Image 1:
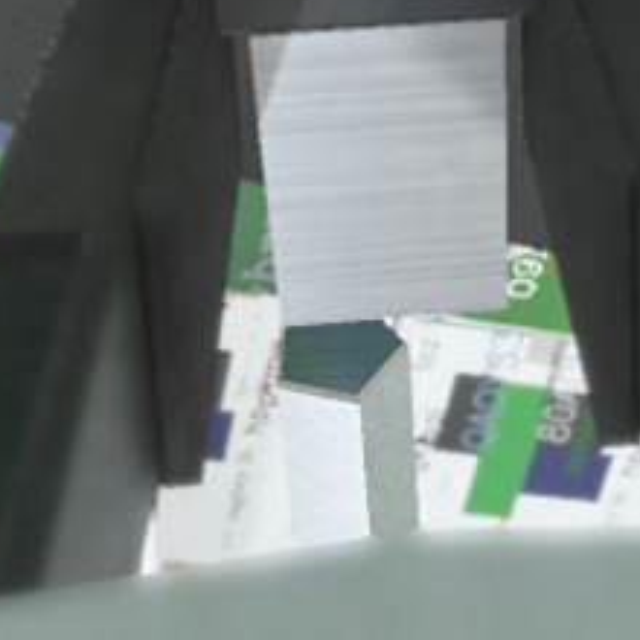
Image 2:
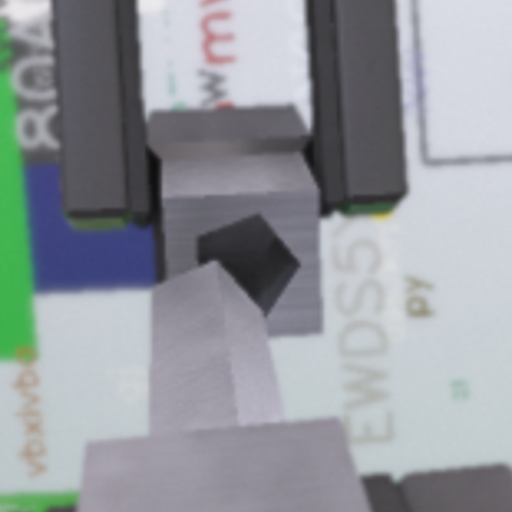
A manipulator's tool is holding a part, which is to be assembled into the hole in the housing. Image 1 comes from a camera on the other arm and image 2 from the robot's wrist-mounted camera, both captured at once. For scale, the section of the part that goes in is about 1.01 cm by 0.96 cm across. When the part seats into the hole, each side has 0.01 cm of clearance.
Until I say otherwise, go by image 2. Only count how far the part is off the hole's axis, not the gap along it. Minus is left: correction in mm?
4.3 mm
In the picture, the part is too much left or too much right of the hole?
Too much left
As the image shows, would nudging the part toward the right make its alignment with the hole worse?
No
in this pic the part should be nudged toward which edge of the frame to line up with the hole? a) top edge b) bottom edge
a
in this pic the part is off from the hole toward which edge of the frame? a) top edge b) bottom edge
b
